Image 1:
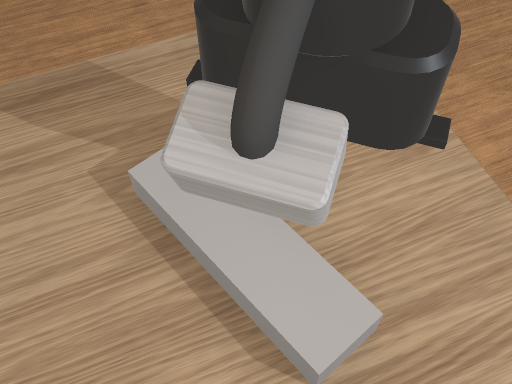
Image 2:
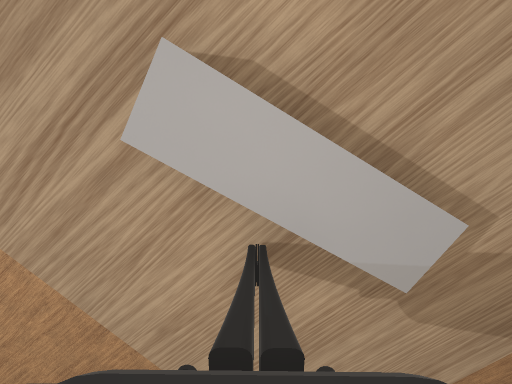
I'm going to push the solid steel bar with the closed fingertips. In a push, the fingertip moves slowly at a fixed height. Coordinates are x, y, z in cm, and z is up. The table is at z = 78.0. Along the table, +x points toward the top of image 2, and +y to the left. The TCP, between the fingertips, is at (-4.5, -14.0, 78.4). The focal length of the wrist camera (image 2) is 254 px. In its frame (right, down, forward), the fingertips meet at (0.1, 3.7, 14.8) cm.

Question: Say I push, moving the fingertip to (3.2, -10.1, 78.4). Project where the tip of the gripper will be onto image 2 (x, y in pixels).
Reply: (178, 117)

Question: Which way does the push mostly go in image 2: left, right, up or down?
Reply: up

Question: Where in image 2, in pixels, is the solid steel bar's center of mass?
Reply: (299, 178)

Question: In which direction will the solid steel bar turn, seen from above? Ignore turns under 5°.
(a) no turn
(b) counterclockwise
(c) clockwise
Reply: c

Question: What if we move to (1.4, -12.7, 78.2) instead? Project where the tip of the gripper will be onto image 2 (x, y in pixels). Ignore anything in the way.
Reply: (232, 153)
